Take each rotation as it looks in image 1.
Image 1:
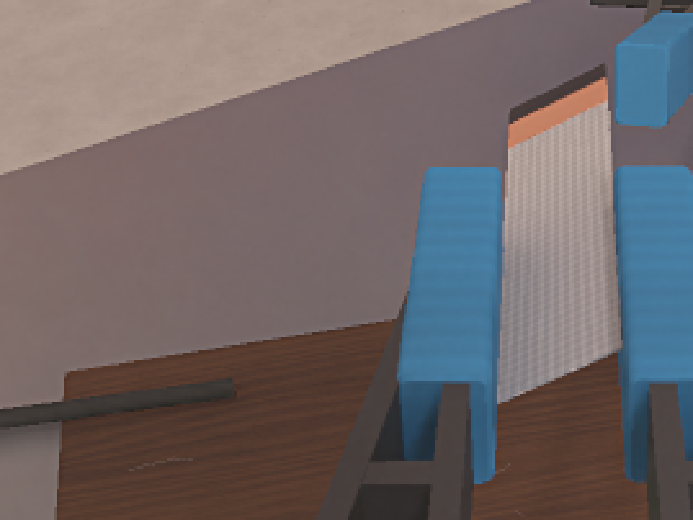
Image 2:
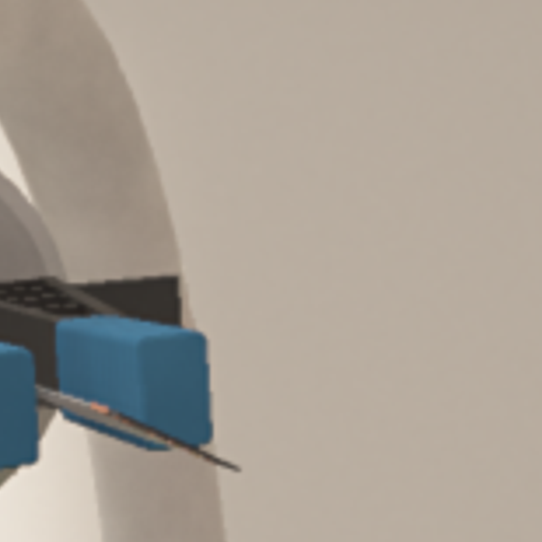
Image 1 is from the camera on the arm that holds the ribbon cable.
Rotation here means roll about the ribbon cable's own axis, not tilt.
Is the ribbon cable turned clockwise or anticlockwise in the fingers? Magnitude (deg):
30 degrees anticlockwise

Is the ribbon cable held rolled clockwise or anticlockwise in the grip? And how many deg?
30 degrees anticlockwise
